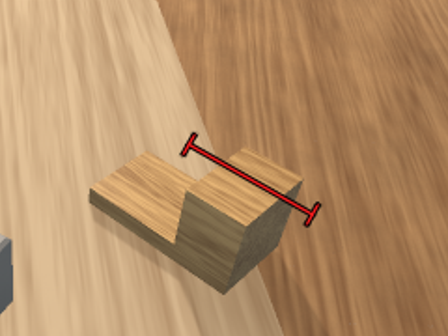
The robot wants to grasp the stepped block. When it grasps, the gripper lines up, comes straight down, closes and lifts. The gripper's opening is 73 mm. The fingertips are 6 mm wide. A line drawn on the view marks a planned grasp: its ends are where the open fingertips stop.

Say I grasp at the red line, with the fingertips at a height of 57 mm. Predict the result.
The fingers miss it, and close on air.
